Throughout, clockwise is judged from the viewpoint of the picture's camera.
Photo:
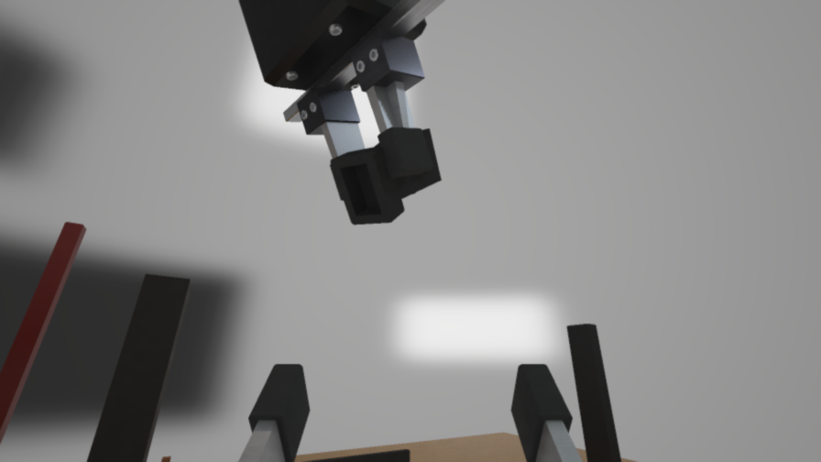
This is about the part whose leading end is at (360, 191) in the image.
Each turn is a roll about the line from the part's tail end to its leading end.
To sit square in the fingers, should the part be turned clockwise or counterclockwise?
Counterclockwise
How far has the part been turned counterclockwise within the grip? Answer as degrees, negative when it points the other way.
-15
